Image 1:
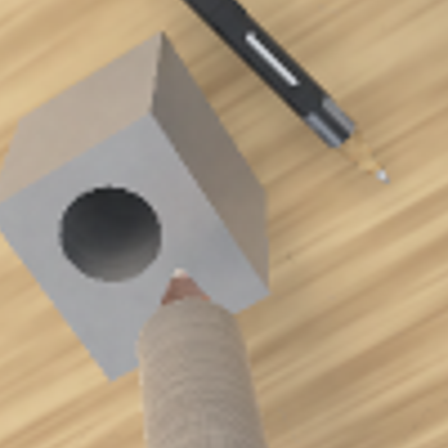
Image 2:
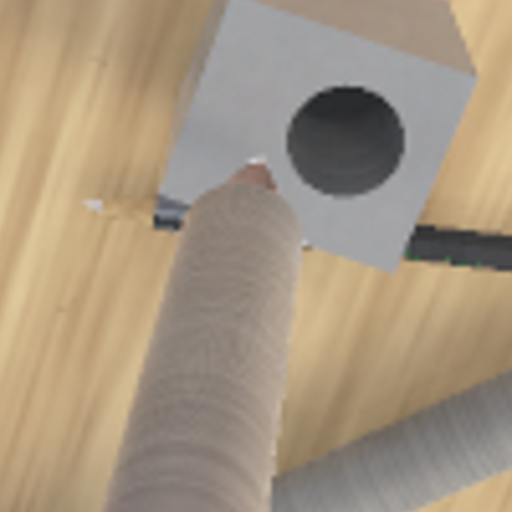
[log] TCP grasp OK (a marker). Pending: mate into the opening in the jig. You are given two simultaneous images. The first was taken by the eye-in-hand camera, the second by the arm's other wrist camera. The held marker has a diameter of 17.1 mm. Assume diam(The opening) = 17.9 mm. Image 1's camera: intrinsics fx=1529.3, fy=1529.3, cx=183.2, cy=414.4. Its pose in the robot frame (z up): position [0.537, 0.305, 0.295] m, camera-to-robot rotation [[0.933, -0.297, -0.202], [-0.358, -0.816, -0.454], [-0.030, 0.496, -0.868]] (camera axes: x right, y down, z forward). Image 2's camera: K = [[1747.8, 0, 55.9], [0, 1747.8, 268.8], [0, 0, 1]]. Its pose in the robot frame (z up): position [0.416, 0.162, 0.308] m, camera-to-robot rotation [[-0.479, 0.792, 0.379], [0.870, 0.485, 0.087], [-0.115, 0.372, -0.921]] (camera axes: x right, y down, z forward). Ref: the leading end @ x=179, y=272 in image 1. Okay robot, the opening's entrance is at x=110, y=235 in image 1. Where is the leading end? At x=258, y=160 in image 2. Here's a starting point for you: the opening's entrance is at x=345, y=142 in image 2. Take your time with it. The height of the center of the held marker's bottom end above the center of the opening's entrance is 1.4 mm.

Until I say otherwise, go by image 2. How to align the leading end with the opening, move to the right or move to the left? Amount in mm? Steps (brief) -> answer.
Leading end at x=258, y=160, opening at x=345, y=142
Gap along the axis ≈ 1.4 mm
Pushed straight in, it lands at x=258, y=157
Its miss has a component of 87.9 px to the left
Scale that way ≈ 6.56 px/mm
Offset = 87.9 / 6.56 = 13.4 mm
Answer: Right, 13.4 mm

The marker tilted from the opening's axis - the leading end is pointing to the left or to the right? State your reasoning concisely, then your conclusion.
Leading end at x=258, y=160
50 mm back along its center line: x=227, y=306
If it were straight, that would be at x=254, y=283
The difference has a component of 28.7 px to the left
At about 7.84 px/mm, that's 28.7 / 7.84 = 3.7 mm
Its tail end leans asin(3.7 / 50) = 4° that way, so its leading end points to the right
Answer: Right

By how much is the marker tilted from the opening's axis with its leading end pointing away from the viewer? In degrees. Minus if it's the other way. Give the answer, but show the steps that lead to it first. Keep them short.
If it were straight, the marker would be seen about 18° from end-on
It's seen about 22° from end-on
Its tail end leans 22 - 18 = 4° away from the viewer, so its leading end points toward the viewer
Answer: -4
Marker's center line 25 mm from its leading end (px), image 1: x=189, y=335
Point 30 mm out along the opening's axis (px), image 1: x=96, y=310
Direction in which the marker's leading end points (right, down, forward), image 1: [-0.06, -0.49, 0.87]
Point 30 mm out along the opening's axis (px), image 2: x=353, y=208
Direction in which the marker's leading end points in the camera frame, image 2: [0.18, -0.43, 0.88]
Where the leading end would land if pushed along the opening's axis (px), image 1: x=179, y=268

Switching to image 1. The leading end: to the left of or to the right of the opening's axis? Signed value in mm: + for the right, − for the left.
+12.7

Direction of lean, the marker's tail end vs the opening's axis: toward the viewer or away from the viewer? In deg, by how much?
Toward, 1°
